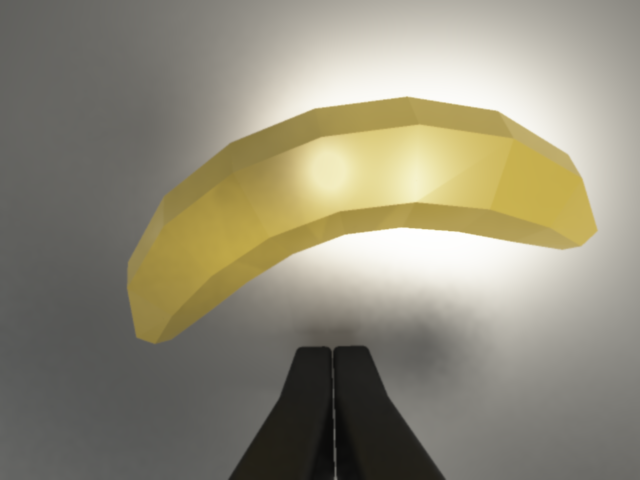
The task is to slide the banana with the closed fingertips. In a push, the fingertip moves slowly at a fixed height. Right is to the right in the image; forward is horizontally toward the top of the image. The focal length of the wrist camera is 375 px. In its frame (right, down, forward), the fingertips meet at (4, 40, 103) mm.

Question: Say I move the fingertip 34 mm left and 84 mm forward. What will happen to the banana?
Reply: It slides, and turns clockwise by about 55° (seen from above).
